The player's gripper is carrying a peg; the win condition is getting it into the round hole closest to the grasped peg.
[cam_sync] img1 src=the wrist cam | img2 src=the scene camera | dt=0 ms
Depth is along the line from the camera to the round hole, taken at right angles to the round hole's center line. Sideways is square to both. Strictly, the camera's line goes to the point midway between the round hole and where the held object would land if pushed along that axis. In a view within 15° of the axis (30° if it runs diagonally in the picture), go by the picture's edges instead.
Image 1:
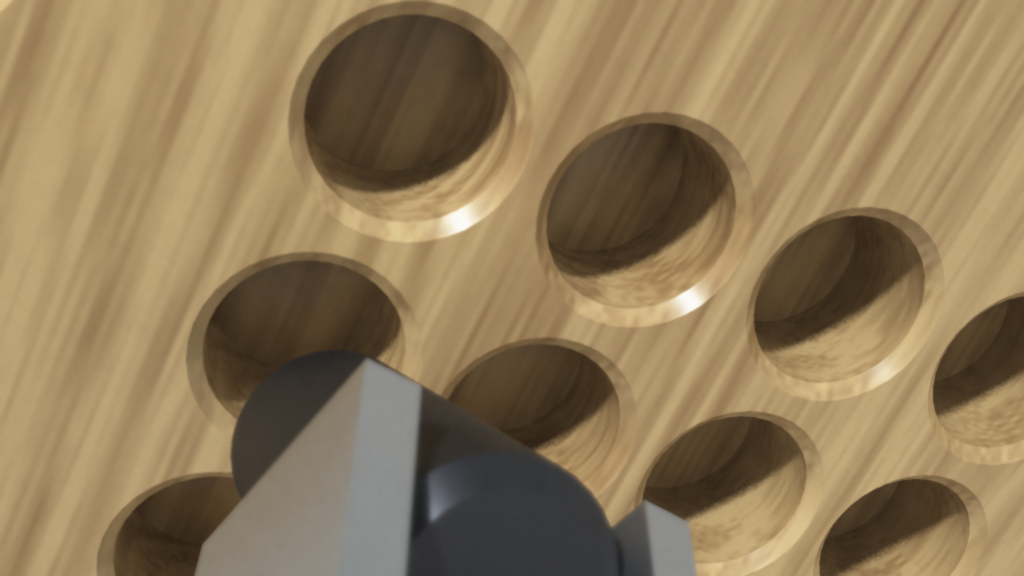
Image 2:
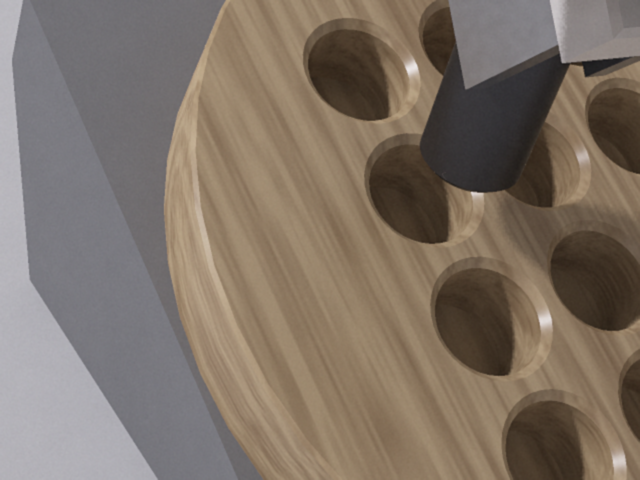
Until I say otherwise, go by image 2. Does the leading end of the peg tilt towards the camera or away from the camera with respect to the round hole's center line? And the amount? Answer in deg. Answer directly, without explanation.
13° towards

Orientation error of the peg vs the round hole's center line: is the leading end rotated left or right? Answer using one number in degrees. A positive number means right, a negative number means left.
+15

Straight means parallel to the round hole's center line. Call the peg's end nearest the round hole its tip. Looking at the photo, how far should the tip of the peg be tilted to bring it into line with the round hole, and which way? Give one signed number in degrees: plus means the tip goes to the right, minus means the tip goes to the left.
-15°
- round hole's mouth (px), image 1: (306, 359)
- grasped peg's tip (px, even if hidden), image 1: (326, 443)
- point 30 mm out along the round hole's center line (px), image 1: (324, 518)
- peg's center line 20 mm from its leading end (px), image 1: (385, 498)
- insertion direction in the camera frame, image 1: [-0.21, -0.40, 0.89]
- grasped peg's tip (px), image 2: (467, 164)
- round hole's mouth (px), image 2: (425, 189)
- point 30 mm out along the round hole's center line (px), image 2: (493, 107)
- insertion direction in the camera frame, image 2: [-0.32, 0.44, 0.84]
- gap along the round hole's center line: 12.6 mm
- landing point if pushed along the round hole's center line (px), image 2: (440, 196)
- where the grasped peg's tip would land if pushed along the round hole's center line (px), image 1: (318, 383)

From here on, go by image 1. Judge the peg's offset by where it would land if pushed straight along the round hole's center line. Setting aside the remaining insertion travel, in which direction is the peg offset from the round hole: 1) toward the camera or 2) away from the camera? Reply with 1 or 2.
2

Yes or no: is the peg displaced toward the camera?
No
